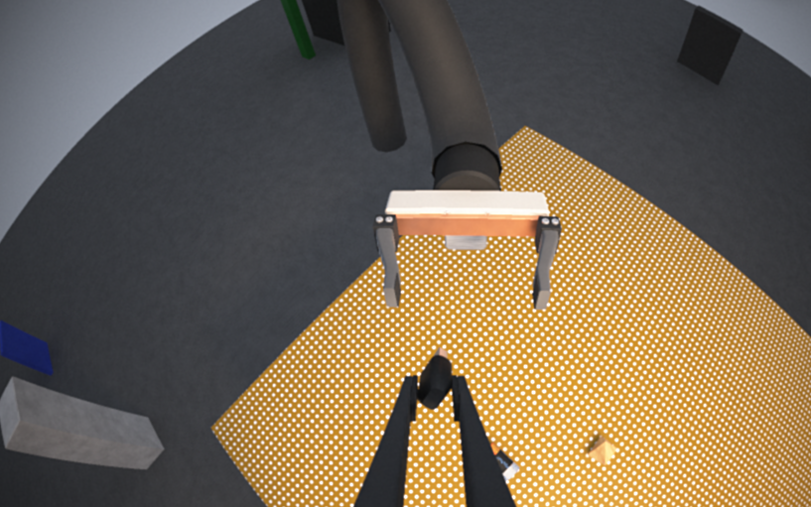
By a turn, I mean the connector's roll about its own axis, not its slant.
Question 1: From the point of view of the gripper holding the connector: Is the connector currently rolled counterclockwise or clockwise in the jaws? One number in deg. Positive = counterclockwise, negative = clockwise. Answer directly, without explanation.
-31
